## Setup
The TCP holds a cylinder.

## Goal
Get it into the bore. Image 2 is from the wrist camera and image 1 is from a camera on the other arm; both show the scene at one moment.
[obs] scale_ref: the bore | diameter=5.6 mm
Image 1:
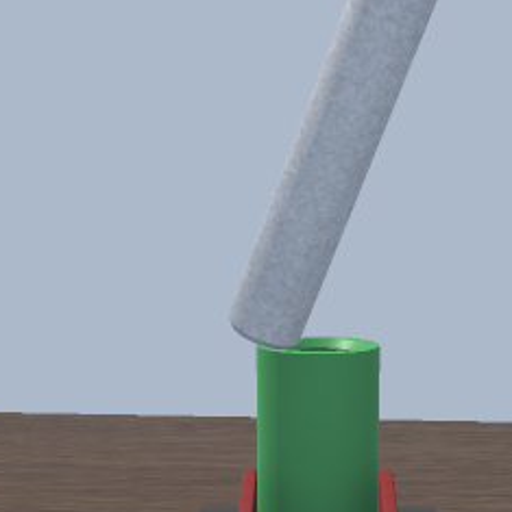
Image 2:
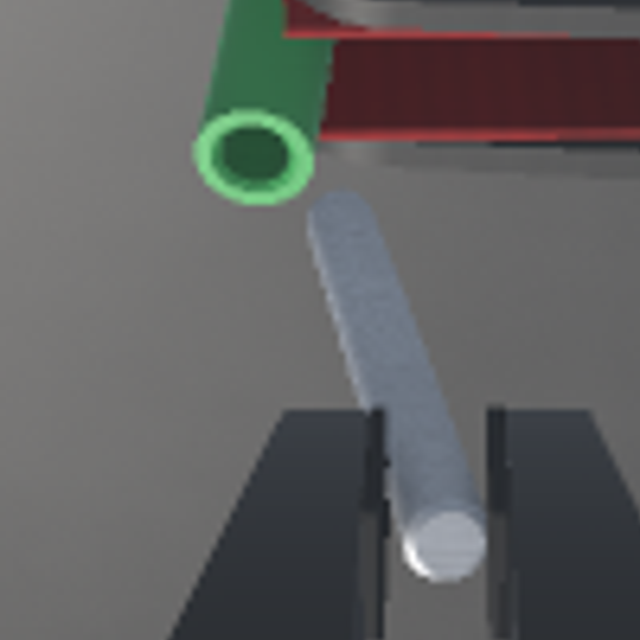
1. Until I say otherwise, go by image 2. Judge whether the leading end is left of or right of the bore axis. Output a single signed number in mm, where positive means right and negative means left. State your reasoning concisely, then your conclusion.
Leading end at (339,220), bore at (254,158)
Gap along the axis ≈ 1.7 mm
Pushed straight in, it lands at (341,206)
Its miss has a component of 95.0 px right
Scale that way ≈ 12.85 px/mm
Offset = 95.0 / 12.85 = 7.4 mm
Answer: 7.4
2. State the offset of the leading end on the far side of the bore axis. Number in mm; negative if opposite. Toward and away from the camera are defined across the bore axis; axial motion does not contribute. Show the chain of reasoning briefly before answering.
Image 2: leading end at (339,220), bore at (254,158)
Image 1: leading end at (260,334), bore at (318,344)
Let g be the gap along the axis, d the offset away from image 2's camera, and s the offset to the right in image 2
s ≈ 7.4 mm
In image 2 it looks 3.3 mm out along the axis: 0.64 g + 0.77 d - 0.02 s = 3.3
In image 1 it looks 0.7 mm out along the axis: 0.99 g + 0.02 d - 0.14 s = 0.7
Solving: g = 1.7 mm, d = 3.1 mm
Answer: 3.1
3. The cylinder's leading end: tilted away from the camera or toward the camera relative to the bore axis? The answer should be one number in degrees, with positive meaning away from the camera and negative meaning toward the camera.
23
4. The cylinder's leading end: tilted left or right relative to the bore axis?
Left
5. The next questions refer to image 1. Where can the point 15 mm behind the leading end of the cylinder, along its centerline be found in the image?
(338,138)
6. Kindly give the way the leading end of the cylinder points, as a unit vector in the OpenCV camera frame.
[-0.36, 0.85, 0.39]
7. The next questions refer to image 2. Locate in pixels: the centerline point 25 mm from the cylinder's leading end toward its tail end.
(379,337)
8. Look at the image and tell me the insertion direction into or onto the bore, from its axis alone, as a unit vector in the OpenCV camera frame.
[0.08, -0.71, 0.70]
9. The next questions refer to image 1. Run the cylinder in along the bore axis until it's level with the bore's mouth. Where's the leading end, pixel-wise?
(261,358)
